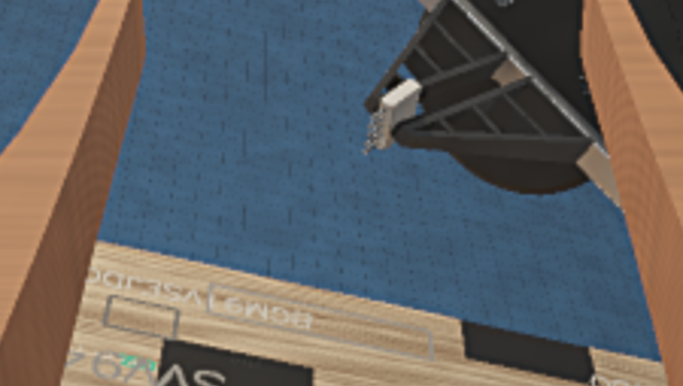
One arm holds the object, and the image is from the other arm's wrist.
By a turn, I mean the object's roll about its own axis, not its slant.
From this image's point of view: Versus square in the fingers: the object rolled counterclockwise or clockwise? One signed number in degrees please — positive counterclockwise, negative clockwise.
17.7
